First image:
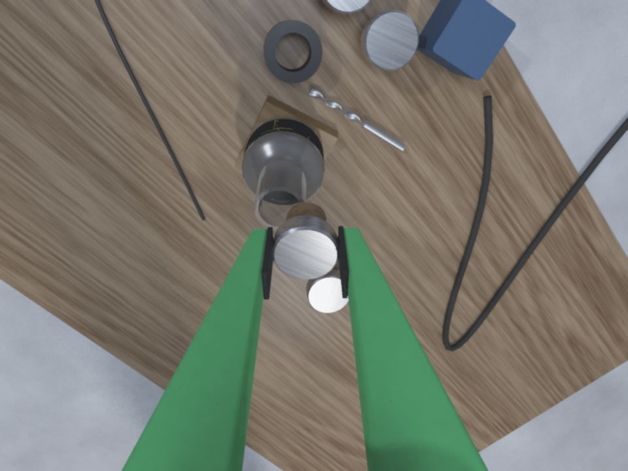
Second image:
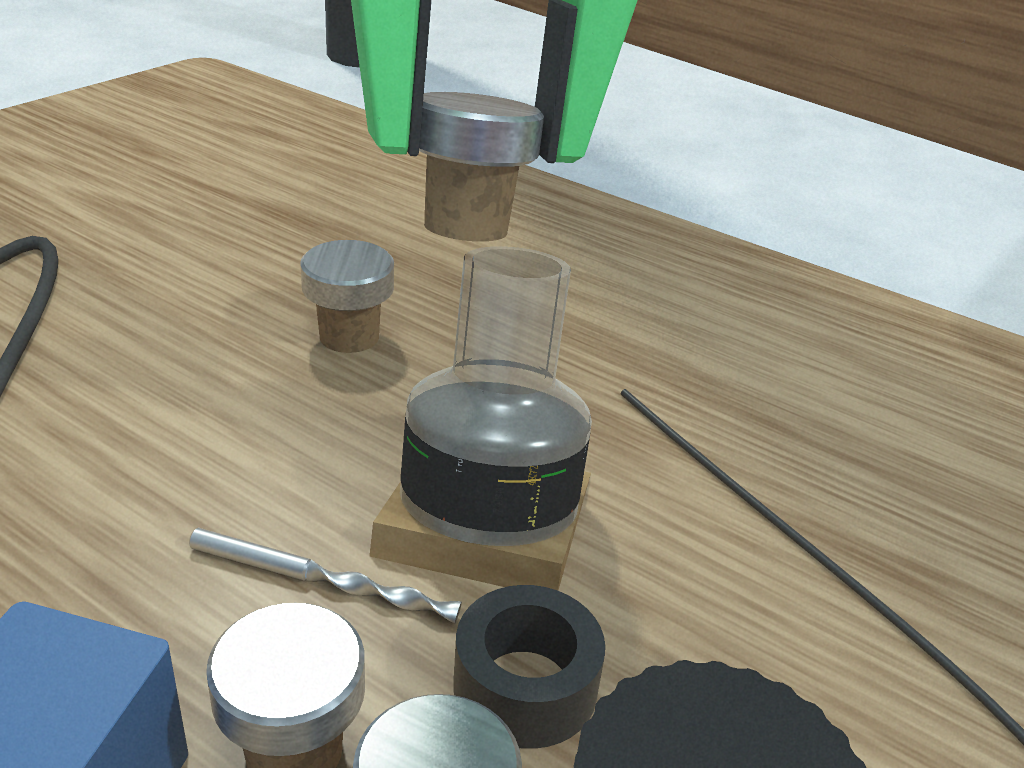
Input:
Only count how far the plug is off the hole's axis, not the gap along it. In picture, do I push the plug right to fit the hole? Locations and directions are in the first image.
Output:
No
